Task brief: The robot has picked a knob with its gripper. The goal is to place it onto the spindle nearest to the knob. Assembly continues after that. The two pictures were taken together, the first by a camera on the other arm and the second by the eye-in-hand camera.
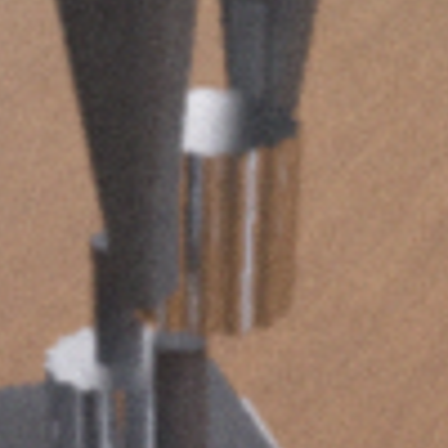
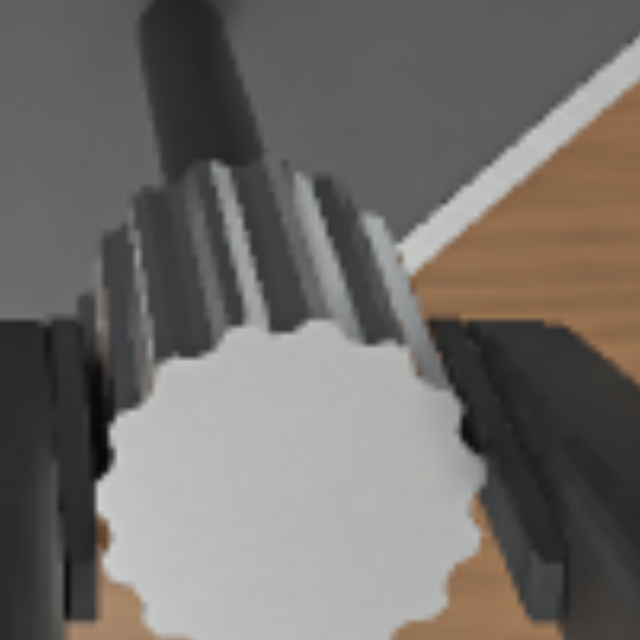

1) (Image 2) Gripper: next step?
Move the knob 3.8 mm toward the viewer. Then push it straight on.

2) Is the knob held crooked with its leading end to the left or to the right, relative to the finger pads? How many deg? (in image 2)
0°

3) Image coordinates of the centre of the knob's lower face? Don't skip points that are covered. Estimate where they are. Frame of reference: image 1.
(208, 298)

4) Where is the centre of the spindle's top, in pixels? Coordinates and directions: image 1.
(179, 336)

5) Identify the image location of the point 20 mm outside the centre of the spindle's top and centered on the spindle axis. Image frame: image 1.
(178, 187)

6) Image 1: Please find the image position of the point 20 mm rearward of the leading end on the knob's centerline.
(213, 146)

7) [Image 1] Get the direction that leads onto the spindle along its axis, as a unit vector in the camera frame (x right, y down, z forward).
[-0.05, 0.88, 0.47]

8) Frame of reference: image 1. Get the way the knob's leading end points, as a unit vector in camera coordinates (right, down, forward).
[-0.08, 0.87, 0.48]

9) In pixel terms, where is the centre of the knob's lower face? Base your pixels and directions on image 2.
(244, 312)

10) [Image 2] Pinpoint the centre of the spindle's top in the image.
(228, 220)

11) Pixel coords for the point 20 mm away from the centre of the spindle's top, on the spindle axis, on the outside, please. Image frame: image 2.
(262, 349)

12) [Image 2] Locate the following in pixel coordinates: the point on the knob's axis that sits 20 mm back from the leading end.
(282, 471)

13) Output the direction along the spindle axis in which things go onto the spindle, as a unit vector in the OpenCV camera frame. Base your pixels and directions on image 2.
[0.00, -0.19, 0.98]

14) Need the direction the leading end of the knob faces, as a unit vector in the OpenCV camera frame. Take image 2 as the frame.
[0.00, -0.22, 0.97]

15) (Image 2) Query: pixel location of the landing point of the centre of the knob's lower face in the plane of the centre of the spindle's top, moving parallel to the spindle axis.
(235, 275)

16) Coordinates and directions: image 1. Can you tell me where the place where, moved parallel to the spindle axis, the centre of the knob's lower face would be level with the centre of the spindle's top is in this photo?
(208, 341)
